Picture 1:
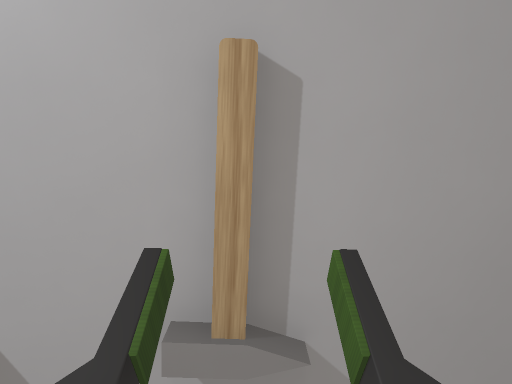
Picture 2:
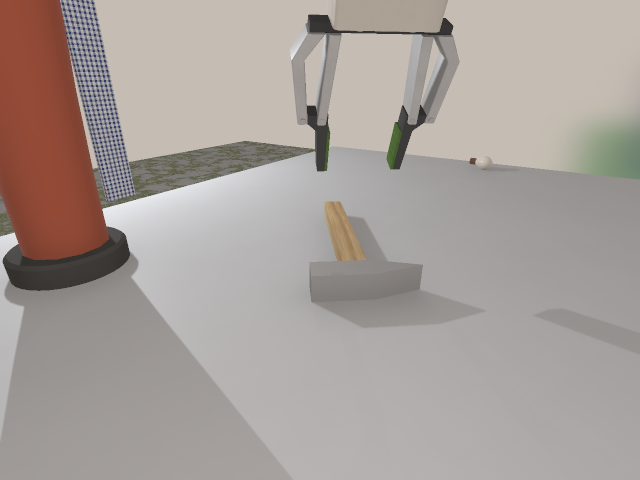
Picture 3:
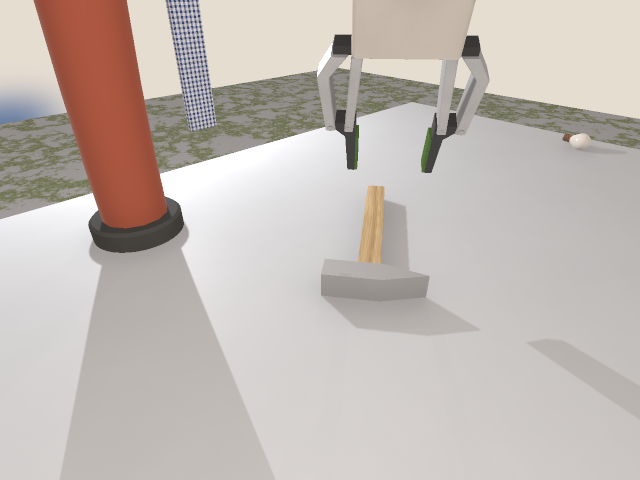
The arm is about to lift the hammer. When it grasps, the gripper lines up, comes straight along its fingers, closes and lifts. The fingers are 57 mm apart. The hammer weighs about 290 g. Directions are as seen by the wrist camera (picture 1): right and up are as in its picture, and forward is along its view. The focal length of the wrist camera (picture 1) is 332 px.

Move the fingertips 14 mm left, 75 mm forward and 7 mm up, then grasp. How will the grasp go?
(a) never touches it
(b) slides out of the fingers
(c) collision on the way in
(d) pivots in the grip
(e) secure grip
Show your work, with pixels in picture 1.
Open fingertips: (181, 224) and (278, 225)
Their height above the table: 6 mm
Way in: clear.
The fingers overlap it by 15 mm from their tips.
Width at the pads: 19 mm
Once gripped, the pads press on it head-on.
Weight: about 290 g
Center of mass: (224, 333)
The pads can hold that.
Answer: e
